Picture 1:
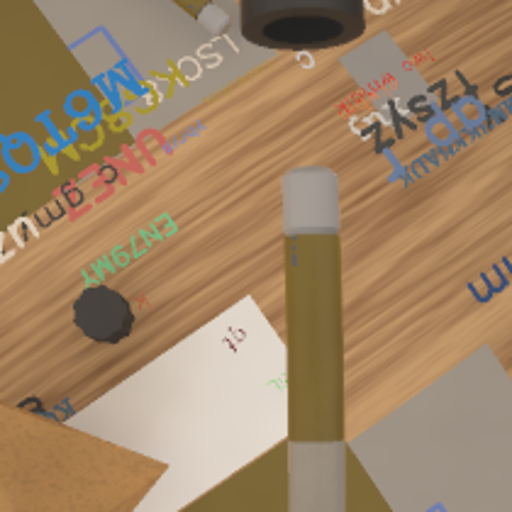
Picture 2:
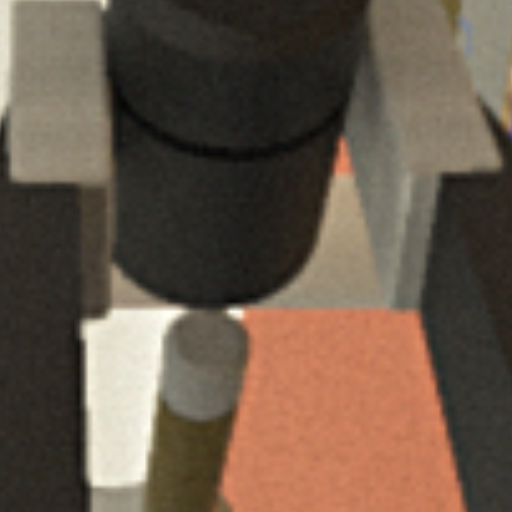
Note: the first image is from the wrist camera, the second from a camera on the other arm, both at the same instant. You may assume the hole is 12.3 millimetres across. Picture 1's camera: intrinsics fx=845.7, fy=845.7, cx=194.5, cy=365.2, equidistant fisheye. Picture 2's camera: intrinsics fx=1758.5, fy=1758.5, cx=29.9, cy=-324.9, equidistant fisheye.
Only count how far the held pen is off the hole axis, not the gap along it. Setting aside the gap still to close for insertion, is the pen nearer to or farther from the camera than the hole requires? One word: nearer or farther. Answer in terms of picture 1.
farther
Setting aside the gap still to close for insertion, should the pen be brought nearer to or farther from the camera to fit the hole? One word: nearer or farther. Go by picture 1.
nearer
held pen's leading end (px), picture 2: [207, 338]
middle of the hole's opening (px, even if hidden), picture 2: [208, 214]
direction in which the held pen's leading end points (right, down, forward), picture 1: [-0.02, -1.00, -0.03]
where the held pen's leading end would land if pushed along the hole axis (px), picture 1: [303, 33]
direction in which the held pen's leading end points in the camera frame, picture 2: [0.00, -0.77, -0.64]
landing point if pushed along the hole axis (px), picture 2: [227, 214]
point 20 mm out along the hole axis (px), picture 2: [192, 329]
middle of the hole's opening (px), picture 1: [303, 30]
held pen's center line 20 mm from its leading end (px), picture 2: [192, 430]
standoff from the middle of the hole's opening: 22 mm
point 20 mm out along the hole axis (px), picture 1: [309, 157]
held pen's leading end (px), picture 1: [309, 170]
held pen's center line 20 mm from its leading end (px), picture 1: [313, 305]
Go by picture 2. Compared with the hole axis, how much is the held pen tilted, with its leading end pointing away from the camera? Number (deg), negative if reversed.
0
